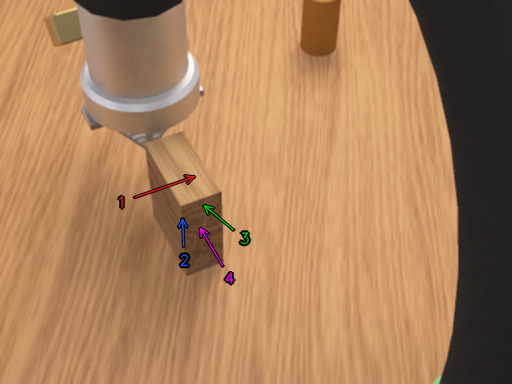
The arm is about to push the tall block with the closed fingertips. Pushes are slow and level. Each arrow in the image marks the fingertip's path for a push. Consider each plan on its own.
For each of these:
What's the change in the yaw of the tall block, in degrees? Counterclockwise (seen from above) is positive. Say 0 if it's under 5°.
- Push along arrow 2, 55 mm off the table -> 0
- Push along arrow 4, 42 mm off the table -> 0
